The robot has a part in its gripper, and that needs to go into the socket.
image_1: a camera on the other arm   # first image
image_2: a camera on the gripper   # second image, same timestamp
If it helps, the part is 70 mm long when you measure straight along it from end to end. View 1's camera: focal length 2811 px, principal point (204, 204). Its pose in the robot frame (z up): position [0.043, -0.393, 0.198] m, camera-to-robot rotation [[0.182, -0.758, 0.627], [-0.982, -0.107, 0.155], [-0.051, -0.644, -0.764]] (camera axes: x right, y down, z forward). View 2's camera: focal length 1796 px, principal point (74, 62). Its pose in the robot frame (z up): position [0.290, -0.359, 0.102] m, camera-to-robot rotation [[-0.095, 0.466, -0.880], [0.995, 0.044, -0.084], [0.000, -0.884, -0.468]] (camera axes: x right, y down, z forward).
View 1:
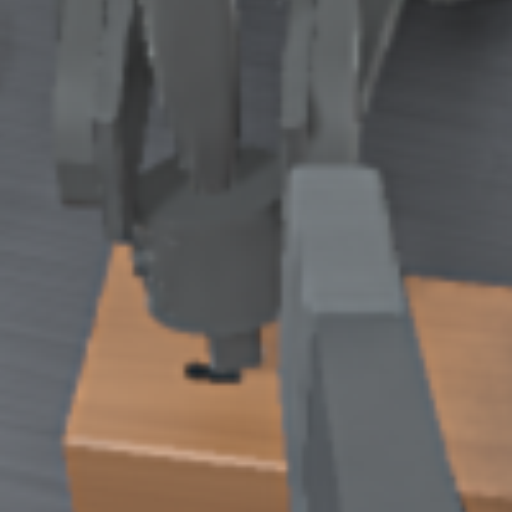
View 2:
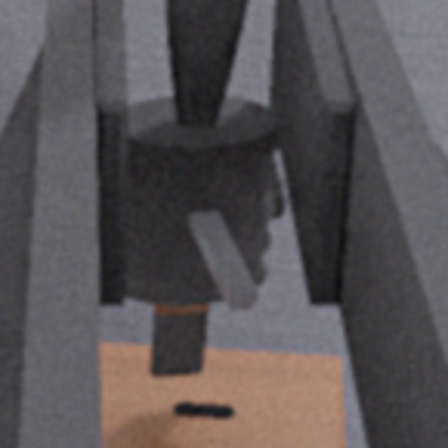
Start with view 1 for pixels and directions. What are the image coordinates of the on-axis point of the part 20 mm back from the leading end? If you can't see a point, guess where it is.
(215, 205)
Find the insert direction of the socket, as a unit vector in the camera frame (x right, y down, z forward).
[0.05, 0.64, 0.76]
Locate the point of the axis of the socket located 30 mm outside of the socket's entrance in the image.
(194, 131)
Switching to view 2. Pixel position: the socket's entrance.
(203, 410)
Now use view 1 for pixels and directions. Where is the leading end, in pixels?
(237, 364)
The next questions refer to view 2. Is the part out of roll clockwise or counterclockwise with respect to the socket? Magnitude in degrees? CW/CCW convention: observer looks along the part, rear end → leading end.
17° counterclockwise
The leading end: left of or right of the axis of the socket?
left
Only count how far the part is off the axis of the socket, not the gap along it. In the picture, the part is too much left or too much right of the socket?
Too much left
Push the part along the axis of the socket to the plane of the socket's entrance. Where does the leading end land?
(175, 401)
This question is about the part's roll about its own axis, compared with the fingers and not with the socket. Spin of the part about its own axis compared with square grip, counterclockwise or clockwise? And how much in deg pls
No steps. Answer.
12° counterclockwise
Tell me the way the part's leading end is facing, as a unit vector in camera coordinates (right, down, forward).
[-0.04, 0.88, 0.47]
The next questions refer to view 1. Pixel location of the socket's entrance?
(213, 373)
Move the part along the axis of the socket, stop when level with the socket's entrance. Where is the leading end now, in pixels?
(238, 385)
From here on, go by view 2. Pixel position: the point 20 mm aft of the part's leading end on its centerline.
(194, 150)
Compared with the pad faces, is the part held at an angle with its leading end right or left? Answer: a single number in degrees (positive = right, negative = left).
-2
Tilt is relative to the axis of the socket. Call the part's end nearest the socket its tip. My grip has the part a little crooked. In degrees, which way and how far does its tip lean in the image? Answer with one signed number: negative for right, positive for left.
2°
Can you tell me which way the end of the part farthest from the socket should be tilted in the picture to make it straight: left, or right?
Left
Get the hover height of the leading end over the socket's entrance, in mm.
2.9
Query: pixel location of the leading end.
(176, 371)
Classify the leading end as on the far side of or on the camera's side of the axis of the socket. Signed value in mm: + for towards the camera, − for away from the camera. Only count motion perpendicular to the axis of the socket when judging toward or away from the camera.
-0.9
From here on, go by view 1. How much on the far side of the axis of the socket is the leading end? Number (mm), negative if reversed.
-1.4
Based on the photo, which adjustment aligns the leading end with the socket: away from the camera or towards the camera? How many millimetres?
1.4 mm away
